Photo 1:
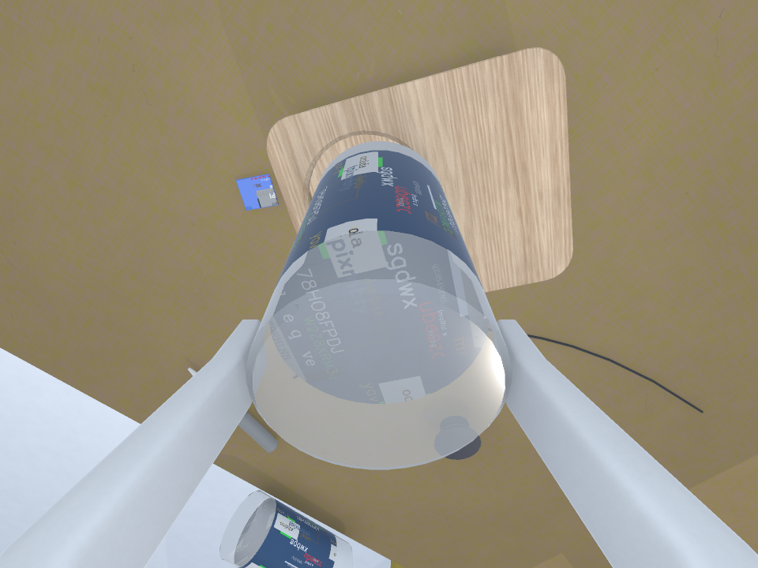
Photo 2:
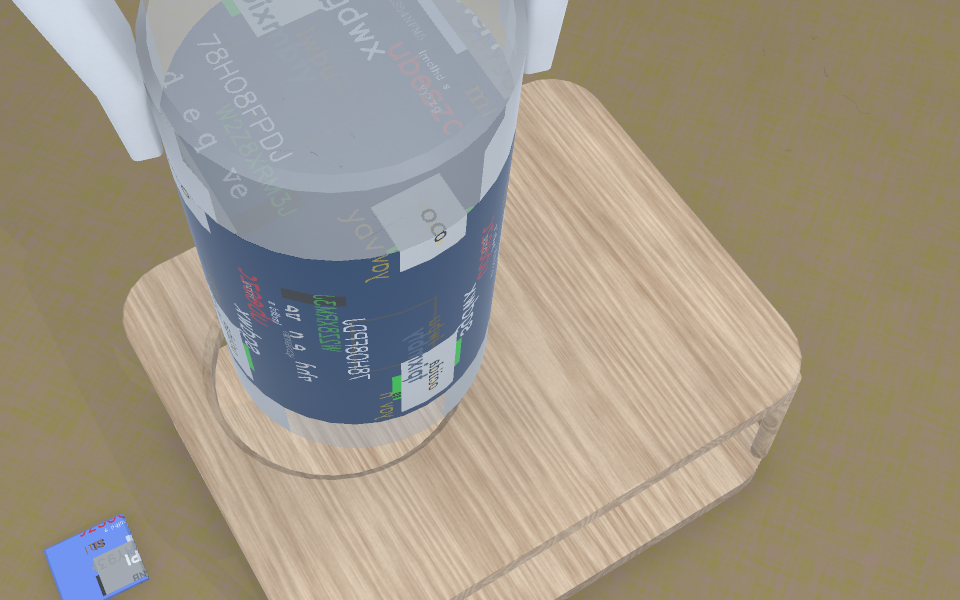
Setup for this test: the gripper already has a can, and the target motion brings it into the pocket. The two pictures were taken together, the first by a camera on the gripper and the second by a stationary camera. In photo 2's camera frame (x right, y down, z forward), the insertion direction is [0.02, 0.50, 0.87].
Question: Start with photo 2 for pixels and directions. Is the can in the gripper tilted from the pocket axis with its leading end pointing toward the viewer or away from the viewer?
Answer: Away
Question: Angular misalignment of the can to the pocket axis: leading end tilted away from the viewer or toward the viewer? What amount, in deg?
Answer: 5 degrees away
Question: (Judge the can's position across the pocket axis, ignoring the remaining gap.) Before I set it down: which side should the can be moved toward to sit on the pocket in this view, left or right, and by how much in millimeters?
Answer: Left, 6.5 millimeters
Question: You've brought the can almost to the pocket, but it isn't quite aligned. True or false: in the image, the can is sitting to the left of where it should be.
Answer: False
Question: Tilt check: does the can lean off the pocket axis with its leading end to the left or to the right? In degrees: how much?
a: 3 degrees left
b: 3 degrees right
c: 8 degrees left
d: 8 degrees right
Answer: a
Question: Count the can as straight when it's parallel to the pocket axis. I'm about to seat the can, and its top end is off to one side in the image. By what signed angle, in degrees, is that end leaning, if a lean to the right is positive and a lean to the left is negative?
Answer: 3°
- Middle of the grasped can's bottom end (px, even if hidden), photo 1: (379, 205)
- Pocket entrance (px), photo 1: (367, 199)
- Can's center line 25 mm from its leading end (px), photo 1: (379, 225)
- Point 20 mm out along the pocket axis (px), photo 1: (364, 210)
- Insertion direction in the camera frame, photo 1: [0.04, -0.45, 0.89]
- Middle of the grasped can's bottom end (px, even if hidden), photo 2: (359, 329)
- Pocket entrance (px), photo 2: (337, 353)
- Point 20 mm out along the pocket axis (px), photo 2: (328, 314)
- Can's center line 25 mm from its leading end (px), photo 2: (355, 284)
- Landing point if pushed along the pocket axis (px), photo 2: (362, 346)
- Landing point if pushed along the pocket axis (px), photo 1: (380, 200)
